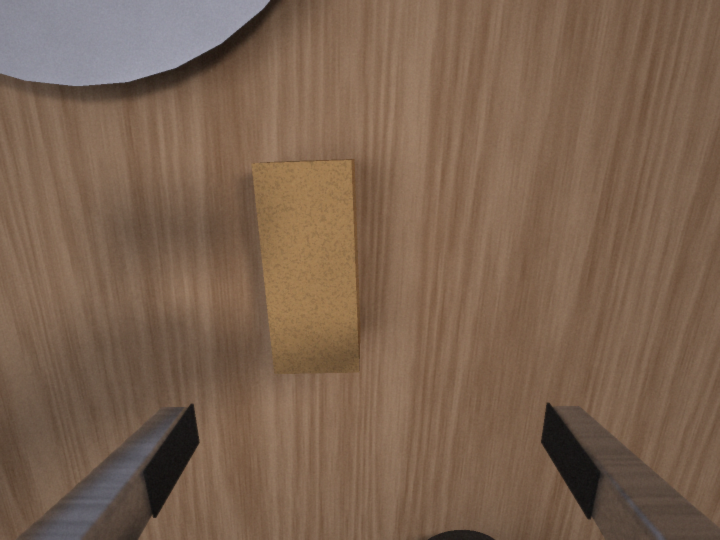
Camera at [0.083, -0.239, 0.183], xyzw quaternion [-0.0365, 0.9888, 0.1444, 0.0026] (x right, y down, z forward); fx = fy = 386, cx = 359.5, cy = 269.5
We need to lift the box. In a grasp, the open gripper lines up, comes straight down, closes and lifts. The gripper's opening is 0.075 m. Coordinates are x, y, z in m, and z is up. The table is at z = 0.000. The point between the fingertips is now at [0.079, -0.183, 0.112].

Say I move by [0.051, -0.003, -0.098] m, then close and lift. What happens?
A finger hits the box on the way in.
